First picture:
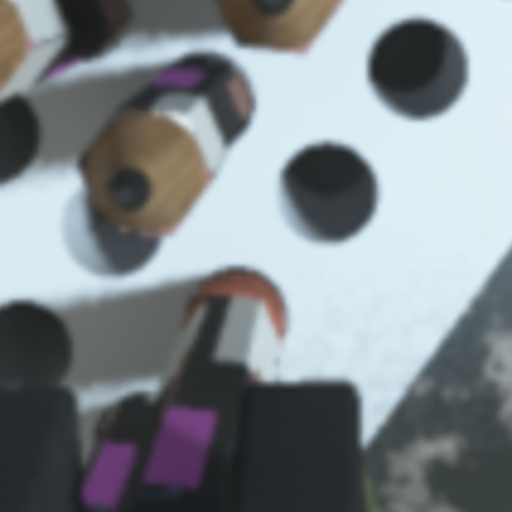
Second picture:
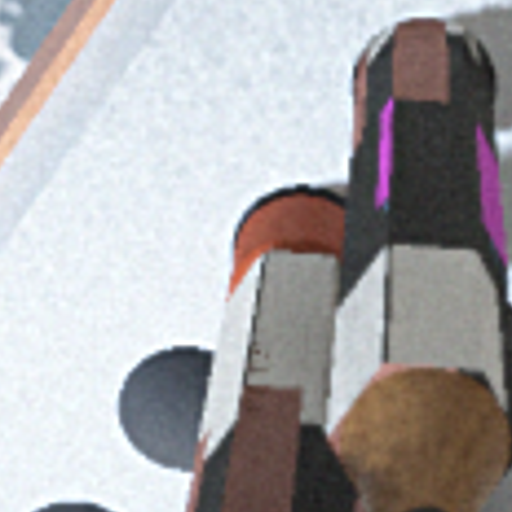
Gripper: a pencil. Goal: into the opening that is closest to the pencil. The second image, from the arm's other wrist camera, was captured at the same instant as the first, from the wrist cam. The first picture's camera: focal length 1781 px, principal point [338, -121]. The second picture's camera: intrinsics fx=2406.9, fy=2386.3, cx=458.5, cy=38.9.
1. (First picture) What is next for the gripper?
It's lined up and straight, so guide it straight in.
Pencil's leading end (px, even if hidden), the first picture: [236, 317]
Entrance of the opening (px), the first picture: [236, 317]
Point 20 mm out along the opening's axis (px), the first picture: [223, 368]
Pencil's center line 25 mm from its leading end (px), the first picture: [219, 383]
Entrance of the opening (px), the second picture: [303, 251]
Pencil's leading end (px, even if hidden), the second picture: [302, 252]
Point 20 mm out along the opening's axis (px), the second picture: [287, 376]
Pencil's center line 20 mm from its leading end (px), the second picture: [287, 377]
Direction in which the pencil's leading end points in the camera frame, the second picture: [-0.02, -0.29, 0.96]
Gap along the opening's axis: 0.2 mm
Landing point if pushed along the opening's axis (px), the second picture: [302, 251]
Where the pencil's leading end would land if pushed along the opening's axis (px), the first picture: [236, 317]

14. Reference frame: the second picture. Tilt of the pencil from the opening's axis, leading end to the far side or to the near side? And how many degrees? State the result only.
0 degrees
